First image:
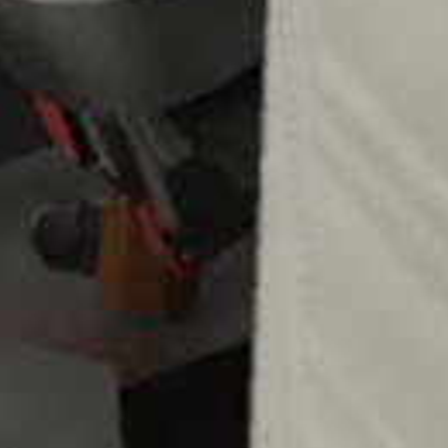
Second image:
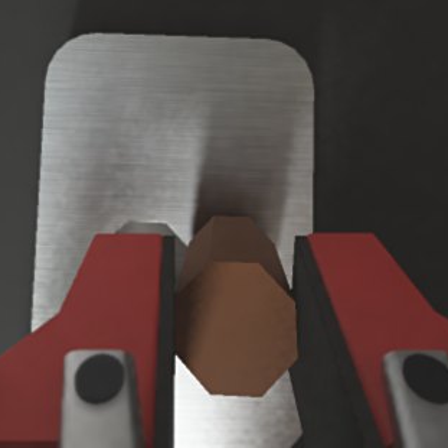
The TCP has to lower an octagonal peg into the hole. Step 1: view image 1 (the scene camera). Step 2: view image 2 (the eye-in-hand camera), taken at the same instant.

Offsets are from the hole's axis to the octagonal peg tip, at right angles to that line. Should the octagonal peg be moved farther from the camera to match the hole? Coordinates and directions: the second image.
Yes
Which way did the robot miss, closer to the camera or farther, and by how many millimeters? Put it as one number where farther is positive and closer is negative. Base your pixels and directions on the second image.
-0.9 mm
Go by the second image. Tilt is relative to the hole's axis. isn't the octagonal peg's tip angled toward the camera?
no
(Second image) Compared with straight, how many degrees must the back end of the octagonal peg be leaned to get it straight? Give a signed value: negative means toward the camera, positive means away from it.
+6°
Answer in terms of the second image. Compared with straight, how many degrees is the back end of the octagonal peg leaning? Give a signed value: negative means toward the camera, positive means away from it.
-6°
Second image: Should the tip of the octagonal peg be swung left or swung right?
It should be swung left.
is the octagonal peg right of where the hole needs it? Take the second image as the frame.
yes
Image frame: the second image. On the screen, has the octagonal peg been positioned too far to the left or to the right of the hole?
It has been positioned too far to the right.
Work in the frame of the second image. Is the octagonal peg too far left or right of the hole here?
right
